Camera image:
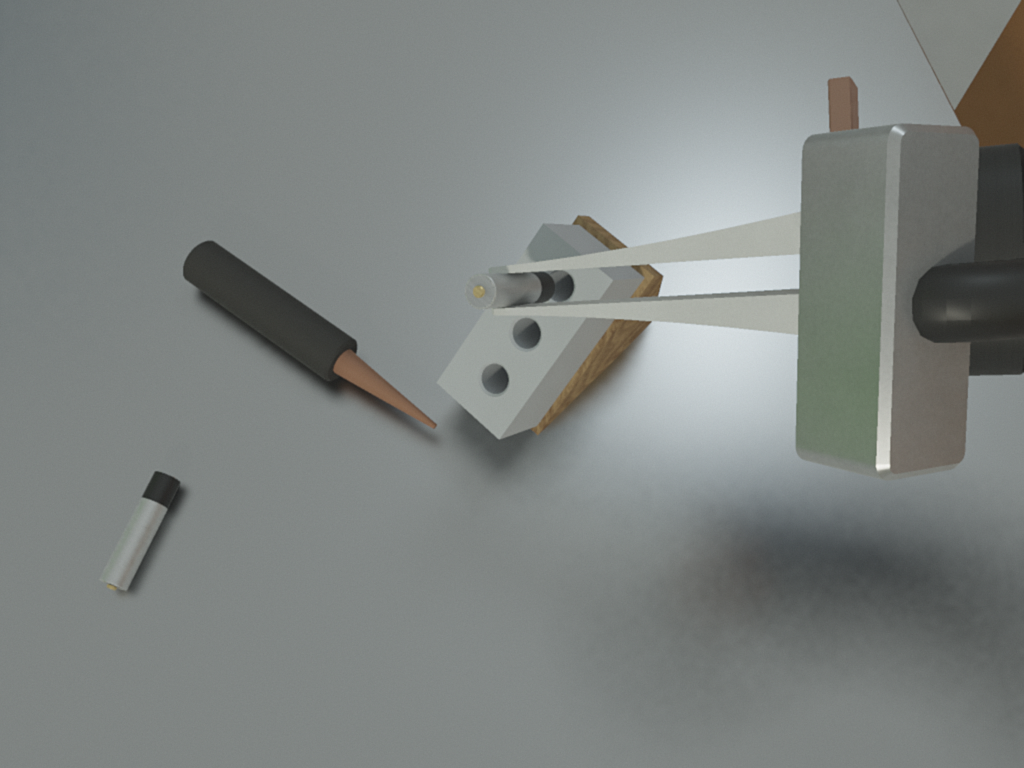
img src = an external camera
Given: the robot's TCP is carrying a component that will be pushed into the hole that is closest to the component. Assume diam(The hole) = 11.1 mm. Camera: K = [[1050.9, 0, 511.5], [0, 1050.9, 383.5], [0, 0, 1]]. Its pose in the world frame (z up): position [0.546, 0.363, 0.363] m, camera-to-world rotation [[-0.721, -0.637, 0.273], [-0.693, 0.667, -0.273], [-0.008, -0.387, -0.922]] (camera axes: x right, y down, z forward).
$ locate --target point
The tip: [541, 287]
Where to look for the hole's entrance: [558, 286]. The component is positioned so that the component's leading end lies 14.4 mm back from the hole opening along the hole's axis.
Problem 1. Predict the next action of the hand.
It's lined up and straight, so push it straight in.
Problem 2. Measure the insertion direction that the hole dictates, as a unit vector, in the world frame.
[0.00, -0.62, -0.78]
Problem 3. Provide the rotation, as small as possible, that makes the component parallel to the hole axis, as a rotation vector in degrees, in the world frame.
[0, 0, 0]
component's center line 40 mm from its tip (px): [486, 291]
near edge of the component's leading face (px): [555, 286]
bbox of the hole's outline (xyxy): [543, 269, 573, 302]
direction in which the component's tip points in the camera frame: [0.44, -0.11, 0.89]
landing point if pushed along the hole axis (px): [558, 285]
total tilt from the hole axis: 0.3°
